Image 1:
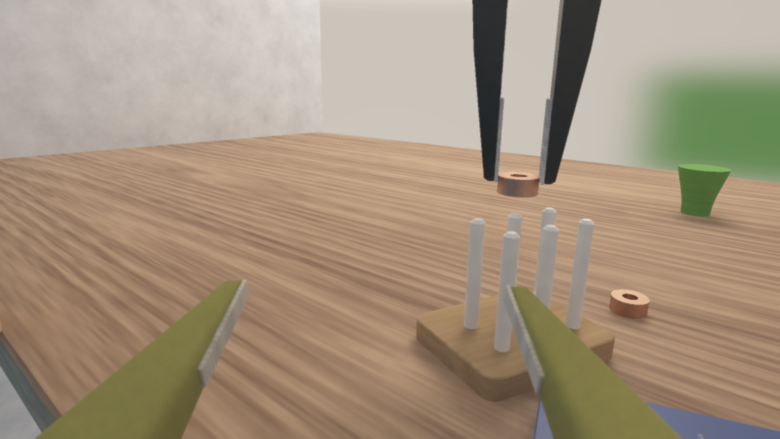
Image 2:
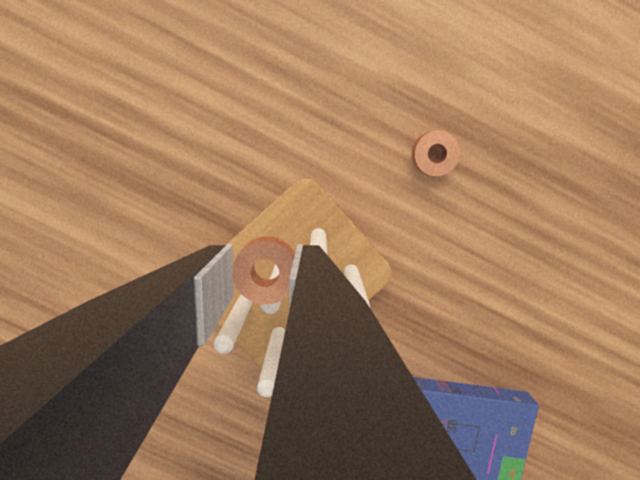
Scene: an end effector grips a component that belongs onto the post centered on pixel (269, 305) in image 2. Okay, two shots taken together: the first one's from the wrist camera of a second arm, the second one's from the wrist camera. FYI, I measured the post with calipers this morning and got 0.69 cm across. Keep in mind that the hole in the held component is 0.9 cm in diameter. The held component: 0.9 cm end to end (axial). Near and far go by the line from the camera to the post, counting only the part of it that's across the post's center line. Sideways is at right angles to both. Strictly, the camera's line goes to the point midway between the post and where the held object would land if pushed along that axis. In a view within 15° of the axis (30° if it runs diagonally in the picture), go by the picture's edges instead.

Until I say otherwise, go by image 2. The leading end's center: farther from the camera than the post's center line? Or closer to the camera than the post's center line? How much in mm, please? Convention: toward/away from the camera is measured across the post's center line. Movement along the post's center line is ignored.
closer, 15.1 mm
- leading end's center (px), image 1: [517, 193]
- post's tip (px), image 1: [515, 213]
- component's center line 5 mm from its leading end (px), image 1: [518, 183]
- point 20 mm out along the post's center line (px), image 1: [519, 173]
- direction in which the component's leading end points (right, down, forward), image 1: [-0.01, 0.96, 0.27]
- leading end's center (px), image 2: [267, 266]
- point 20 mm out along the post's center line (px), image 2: [262, 325]
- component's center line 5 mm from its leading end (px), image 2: [266, 270]
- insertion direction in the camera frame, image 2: [0.00, -0.18, 0.98]
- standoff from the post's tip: 6.8 mm
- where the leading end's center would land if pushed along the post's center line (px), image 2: [270, 261]
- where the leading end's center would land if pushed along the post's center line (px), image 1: [516, 205]
